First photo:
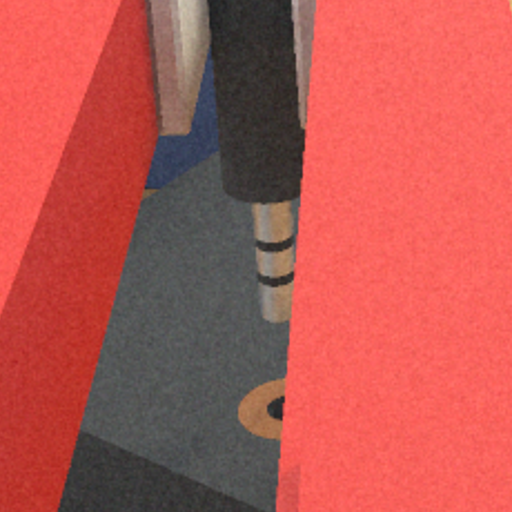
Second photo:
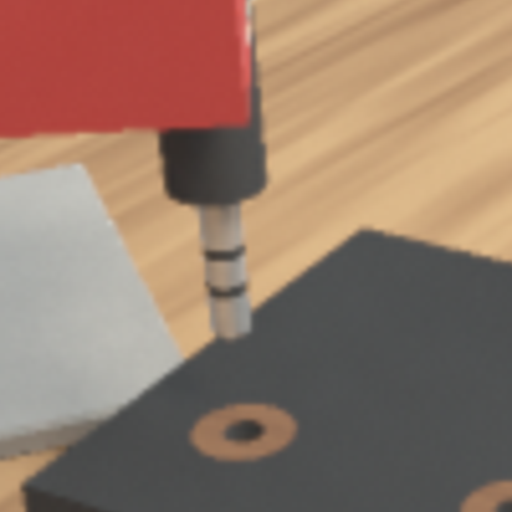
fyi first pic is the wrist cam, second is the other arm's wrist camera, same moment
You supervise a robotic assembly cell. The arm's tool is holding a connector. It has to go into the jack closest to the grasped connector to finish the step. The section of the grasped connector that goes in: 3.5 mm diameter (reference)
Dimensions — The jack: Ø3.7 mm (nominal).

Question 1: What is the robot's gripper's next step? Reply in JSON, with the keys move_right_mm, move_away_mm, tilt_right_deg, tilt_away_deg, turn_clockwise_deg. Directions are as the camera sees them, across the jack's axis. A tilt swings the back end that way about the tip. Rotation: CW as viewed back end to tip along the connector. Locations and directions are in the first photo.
{"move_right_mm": 0.0, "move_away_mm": 0.1, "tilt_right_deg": 0, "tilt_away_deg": 0, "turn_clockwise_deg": 0}

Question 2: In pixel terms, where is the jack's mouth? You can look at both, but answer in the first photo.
(286, 408)

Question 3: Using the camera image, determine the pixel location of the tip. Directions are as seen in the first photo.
(279, 315)

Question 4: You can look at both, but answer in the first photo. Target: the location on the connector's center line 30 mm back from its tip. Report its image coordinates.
(258, 14)

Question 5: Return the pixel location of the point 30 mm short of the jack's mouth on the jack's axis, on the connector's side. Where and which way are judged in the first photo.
(264, 119)

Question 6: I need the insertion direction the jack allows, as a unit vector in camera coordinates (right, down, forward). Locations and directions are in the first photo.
[0.05, 0.95, 0.30]

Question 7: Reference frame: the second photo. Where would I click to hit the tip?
(232, 332)

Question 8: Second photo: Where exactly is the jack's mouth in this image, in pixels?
(243, 431)

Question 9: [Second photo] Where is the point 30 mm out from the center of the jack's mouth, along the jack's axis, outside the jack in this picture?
(210, 117)

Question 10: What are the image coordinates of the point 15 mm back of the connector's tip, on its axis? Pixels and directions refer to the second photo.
(215, 173)

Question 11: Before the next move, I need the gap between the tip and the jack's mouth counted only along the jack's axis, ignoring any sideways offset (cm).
1.01 cm

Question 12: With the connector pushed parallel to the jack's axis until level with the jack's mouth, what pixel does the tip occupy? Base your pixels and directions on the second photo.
(242, 432)

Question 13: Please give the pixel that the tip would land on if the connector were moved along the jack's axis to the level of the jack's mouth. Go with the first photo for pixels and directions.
(286, 409)
